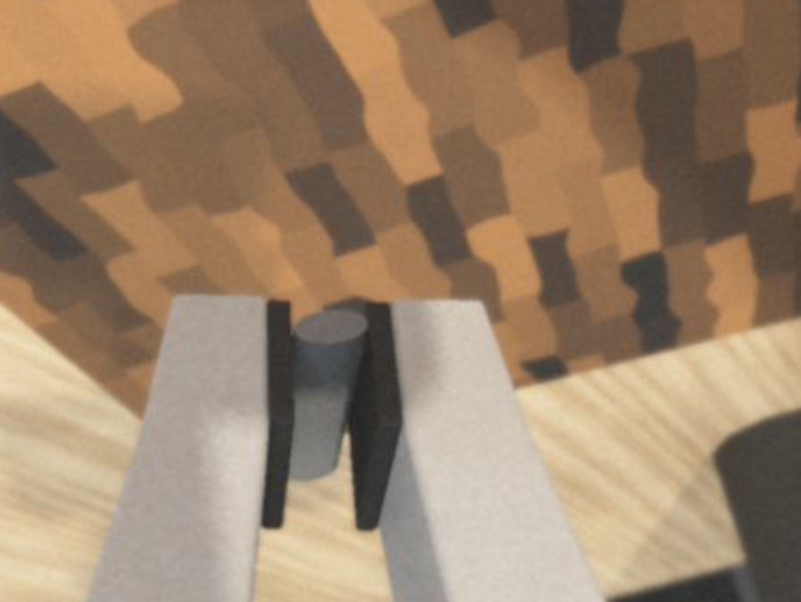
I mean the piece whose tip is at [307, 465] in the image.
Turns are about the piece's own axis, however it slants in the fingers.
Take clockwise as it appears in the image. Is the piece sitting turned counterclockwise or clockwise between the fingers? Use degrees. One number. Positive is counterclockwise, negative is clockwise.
12.2
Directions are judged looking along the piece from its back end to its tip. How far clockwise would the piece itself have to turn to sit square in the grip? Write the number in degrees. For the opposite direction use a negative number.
12.2
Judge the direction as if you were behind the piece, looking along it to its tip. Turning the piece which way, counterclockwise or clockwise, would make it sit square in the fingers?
Clockwise
